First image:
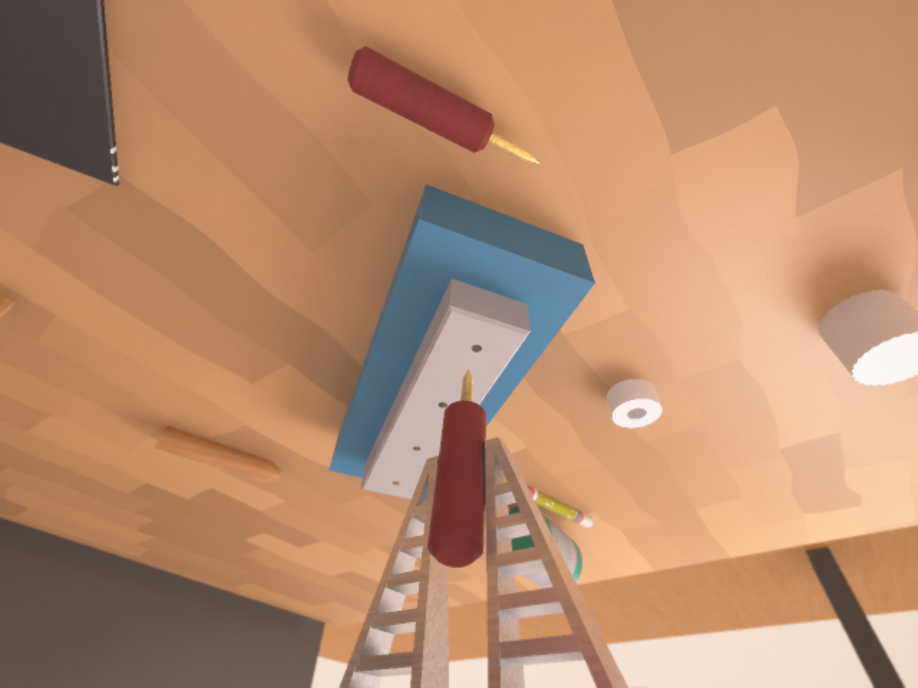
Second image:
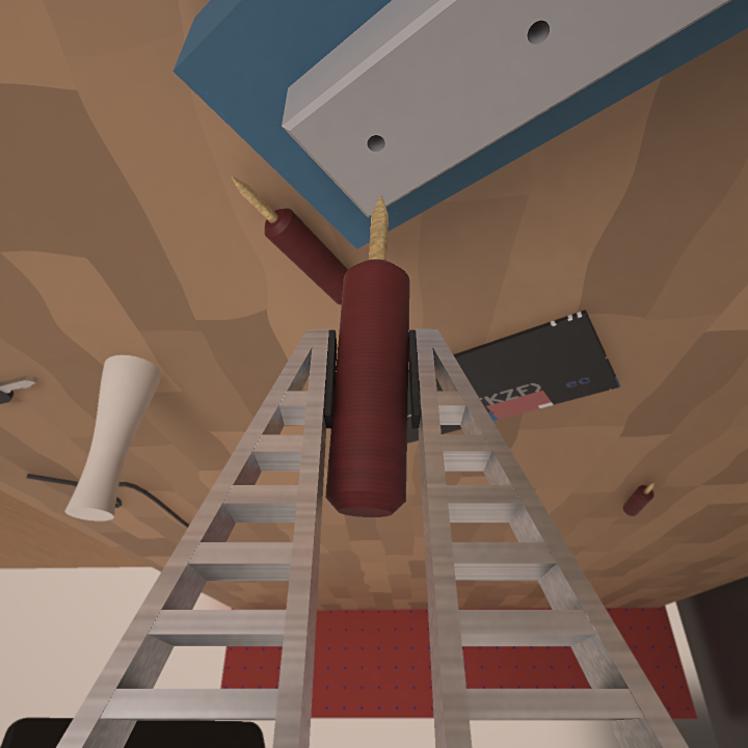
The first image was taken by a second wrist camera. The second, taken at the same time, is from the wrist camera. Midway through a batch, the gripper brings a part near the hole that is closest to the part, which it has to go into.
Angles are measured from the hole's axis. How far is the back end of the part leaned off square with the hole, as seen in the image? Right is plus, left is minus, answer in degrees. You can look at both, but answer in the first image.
-2°
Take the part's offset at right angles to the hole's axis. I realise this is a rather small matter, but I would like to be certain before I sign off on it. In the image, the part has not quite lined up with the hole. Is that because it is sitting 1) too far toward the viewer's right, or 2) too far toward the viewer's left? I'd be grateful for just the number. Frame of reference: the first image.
2
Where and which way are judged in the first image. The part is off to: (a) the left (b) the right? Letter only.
a
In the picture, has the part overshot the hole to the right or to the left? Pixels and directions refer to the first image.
It has overshot to the left.
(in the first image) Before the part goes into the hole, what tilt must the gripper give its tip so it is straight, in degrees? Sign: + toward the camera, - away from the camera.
+8°
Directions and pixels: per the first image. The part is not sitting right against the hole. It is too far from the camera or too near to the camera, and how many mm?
Too near to the camera, by 3 mm.
